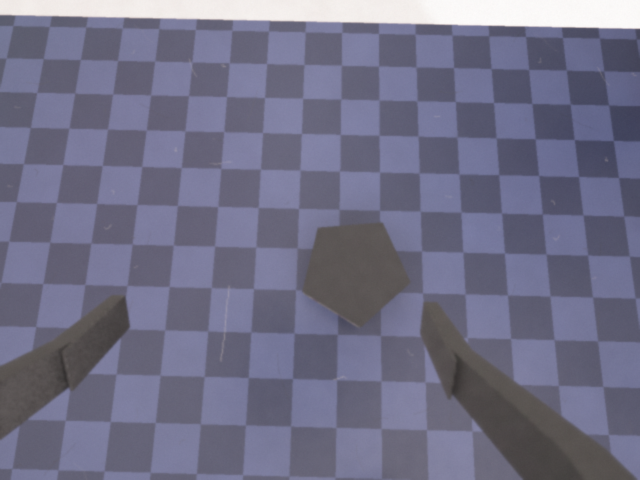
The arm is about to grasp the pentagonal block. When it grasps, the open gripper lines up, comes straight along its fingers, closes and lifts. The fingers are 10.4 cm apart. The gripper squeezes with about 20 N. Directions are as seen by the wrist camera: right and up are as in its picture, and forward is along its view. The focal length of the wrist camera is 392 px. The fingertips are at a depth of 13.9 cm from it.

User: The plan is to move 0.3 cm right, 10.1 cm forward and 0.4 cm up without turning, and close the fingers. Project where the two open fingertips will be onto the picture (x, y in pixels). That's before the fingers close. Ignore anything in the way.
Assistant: (213, 275) and (382, 278)

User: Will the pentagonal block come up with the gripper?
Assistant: No

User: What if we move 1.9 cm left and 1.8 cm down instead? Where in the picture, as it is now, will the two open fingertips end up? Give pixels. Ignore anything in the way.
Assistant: (74, 360) and (367, 367)

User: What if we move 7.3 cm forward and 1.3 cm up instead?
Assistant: (193, 263) and (386, 267)
